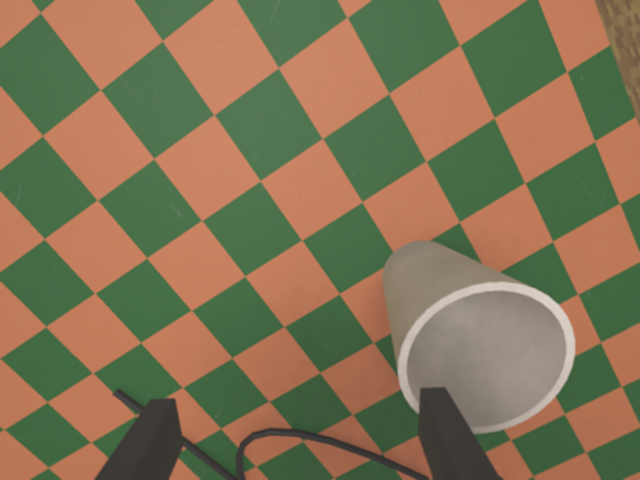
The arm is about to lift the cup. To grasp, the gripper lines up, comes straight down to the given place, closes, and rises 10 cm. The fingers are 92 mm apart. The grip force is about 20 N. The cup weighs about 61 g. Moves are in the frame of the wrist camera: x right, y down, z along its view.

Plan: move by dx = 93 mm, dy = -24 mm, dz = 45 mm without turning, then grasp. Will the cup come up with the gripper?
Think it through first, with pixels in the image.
Open fingertips: [395, 328] and [572, 321]
Their height above the table: 56 mm
Way in: a finger hits the cup at [413, 396].
Answer: No.

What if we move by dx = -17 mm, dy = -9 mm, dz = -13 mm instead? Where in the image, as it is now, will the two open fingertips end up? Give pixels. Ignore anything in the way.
[116, 417] and [381, 406]

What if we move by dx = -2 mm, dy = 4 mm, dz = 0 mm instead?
[173, 432] and [412, 422]

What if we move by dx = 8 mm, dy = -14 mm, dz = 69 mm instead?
[242, 335] and [398, 329]

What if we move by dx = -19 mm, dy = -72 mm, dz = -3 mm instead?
[125, 236] and [369, 226]

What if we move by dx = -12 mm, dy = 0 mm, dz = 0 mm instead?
[148, 423] and [387, 413]

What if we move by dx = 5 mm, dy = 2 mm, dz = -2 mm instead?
[190, 431] and [433, 420]

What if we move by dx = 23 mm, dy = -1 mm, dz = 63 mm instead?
[265, 362] and [426, 355]
